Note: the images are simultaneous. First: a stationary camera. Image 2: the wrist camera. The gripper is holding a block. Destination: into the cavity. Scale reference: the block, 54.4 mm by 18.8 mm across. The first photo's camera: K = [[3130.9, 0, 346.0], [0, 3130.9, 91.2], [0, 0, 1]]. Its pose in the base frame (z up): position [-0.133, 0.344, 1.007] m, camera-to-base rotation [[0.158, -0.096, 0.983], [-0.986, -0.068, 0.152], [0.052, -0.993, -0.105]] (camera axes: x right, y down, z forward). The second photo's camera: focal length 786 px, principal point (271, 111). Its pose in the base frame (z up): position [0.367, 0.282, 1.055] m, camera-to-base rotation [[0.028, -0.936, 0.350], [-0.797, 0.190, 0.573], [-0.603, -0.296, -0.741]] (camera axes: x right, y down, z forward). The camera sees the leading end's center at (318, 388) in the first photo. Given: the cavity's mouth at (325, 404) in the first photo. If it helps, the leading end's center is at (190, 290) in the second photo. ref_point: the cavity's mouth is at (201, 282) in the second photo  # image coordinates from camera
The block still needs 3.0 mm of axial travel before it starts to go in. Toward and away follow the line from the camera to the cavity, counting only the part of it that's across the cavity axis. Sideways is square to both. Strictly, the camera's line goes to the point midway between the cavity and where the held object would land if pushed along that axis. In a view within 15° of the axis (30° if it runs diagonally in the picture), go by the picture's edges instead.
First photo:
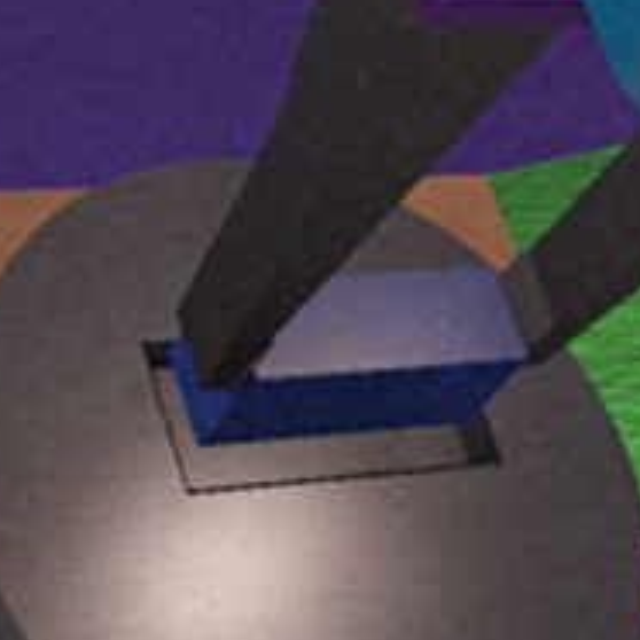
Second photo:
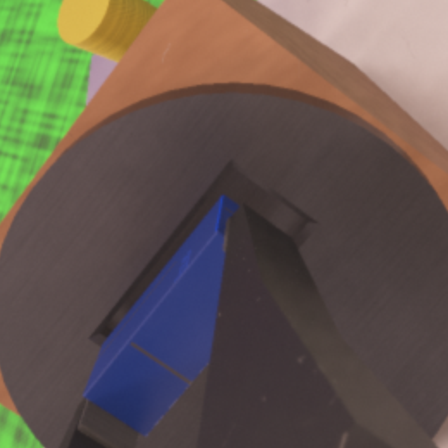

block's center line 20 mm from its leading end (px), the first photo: (369, 331)
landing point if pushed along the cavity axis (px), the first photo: (310, 396)
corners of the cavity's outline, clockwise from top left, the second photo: (232, 169), (309, 225), (173, 387), (98, 337)
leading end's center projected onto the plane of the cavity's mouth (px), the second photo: (191, 285)

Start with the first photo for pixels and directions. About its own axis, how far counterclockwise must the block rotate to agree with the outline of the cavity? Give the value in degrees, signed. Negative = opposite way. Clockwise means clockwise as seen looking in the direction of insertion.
0
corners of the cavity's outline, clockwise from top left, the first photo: (152, 351), (446, 331), (491, 456), (194, 483)
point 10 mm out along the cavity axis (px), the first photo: (351, 377)

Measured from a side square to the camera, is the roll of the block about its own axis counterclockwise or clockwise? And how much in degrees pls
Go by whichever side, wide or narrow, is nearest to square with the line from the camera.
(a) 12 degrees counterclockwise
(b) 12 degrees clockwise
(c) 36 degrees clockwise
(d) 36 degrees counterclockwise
c

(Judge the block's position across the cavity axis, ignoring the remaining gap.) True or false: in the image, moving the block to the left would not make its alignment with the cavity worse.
False

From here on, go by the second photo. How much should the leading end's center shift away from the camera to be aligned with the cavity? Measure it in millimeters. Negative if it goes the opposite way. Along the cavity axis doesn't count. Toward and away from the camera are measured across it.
-1.4
